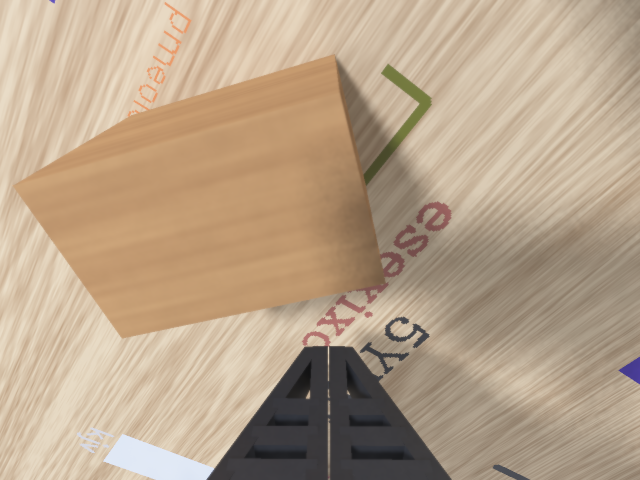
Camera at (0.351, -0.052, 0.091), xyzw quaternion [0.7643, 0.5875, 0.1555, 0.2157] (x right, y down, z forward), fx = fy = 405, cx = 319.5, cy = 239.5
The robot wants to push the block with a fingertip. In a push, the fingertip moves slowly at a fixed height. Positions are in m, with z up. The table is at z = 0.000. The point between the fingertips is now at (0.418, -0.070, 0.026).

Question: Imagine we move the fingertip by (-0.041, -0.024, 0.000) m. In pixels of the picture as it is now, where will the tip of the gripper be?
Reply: (147, 226)

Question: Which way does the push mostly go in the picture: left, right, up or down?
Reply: left

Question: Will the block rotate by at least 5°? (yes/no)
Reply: yes

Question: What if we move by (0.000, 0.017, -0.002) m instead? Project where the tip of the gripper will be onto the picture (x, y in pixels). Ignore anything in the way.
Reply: (401, 339)

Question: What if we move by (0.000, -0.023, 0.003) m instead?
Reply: (230, 383)
